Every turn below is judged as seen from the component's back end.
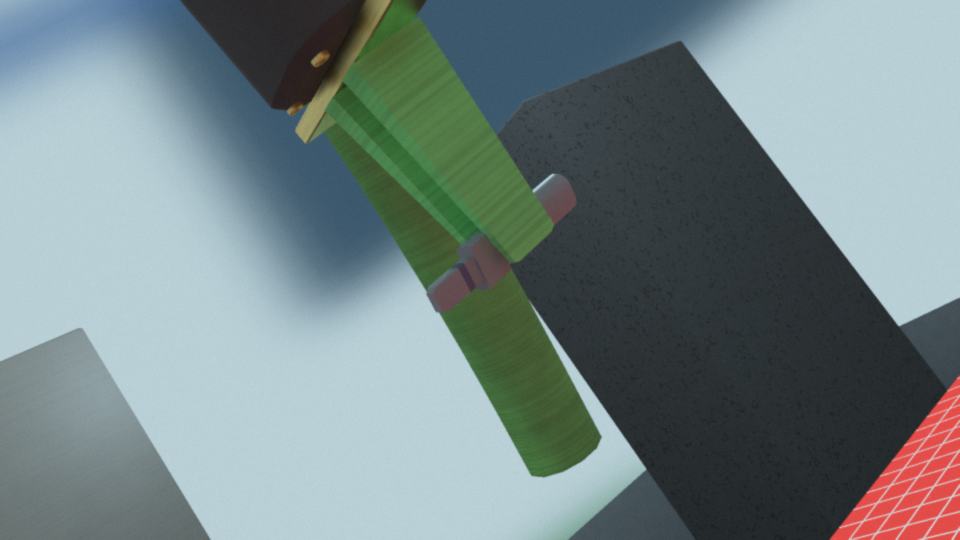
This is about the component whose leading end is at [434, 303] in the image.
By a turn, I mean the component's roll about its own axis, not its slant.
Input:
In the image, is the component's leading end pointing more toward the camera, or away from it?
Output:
Toward
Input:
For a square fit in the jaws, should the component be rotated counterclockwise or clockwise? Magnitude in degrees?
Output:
Clockwise, 18 degrees
